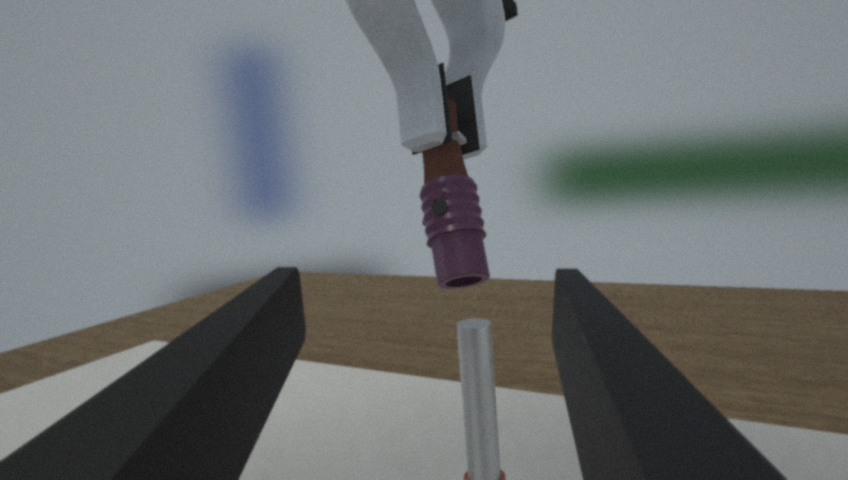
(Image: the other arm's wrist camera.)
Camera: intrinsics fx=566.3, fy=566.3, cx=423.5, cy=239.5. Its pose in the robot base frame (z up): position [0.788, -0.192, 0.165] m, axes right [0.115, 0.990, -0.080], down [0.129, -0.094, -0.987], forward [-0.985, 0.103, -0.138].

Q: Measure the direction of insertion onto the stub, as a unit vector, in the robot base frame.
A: [0.00, 0.00, -1.00]
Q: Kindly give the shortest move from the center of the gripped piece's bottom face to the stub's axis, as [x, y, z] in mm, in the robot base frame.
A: [1.0, 1.8, 0.0]
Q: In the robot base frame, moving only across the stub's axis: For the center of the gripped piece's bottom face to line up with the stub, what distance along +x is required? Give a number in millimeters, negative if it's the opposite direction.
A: 1.0
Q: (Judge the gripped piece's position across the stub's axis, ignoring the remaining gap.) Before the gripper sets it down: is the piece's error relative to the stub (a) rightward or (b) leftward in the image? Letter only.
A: b
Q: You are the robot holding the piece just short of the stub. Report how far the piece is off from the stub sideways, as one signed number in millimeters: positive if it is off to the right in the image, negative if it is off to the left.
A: -1.9 mm
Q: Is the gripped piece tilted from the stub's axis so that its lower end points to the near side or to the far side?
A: near side
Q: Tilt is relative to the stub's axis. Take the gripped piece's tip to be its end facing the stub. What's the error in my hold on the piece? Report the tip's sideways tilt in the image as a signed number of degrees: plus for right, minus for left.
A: 6°
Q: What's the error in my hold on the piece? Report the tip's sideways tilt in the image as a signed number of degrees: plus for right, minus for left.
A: 6°
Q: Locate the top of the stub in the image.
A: (473,323)
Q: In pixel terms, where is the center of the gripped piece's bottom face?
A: (463,281)
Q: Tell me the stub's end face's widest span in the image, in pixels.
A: 34
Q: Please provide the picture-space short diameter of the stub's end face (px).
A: 10
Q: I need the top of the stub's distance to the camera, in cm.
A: 15.9 cm
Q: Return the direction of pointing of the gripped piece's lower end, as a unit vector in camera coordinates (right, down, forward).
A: [0.14, 0.94, -0.33]
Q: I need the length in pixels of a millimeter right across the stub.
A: 3.6
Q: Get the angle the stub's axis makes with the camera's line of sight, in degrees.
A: 73
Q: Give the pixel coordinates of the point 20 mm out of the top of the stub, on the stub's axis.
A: (468,252)
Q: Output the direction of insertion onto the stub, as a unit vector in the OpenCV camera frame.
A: [0.08, 0.99, 0.14]
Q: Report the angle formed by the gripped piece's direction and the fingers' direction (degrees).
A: 11
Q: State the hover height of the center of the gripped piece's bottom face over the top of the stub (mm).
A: 11.8
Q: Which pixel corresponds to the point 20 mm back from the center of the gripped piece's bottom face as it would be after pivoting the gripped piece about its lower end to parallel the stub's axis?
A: (458,209)
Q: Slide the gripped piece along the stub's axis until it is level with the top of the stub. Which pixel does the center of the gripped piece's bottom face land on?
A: (466,323)
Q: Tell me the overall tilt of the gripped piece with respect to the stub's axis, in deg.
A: 27
